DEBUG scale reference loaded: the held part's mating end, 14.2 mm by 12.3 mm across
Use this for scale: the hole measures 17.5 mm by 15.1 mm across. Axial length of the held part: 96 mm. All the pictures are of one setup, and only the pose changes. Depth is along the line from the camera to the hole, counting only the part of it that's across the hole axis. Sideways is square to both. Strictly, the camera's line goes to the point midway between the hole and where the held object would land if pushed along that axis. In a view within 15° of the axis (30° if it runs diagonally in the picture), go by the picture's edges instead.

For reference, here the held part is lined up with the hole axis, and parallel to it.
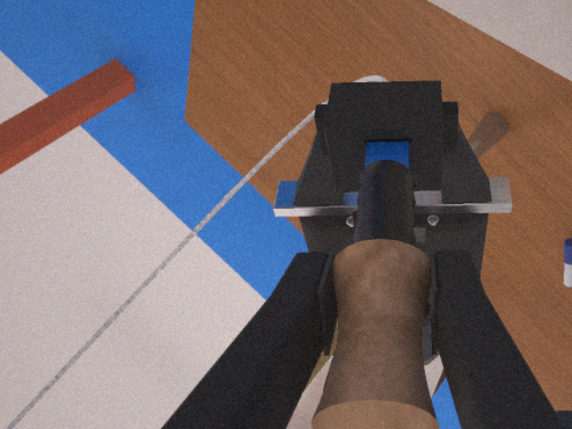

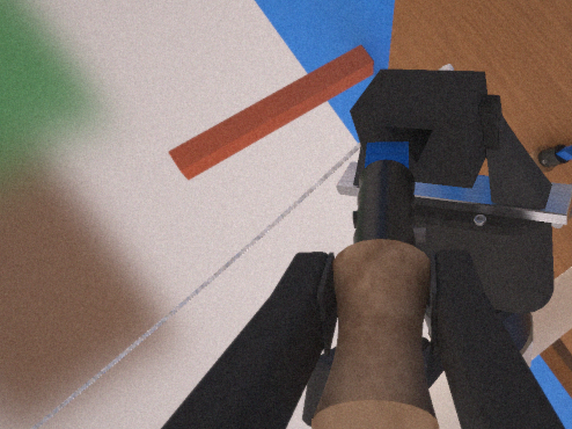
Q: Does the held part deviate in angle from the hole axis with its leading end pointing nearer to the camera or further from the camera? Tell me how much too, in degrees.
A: further, 12°
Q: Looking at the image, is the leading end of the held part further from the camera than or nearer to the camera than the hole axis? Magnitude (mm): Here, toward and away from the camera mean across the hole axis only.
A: further, 7.4 mm
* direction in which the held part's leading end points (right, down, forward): [0.01, -0.73, 0.69]

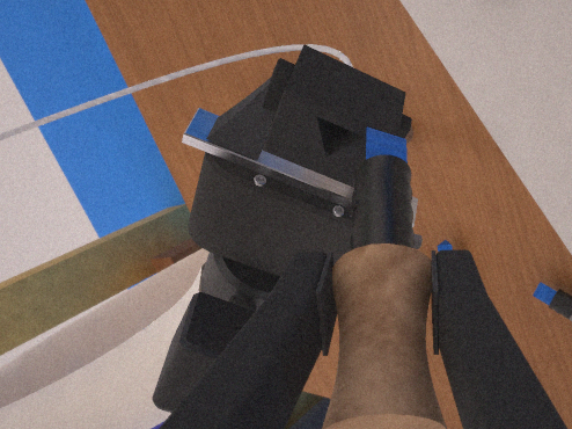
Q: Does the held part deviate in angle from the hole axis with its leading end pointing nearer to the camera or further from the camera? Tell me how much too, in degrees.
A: nearer, 2°
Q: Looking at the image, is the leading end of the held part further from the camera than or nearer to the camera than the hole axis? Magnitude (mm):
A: nearer, 4.5 mm
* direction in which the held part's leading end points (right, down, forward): [-0.03, -0.78, 0.62]
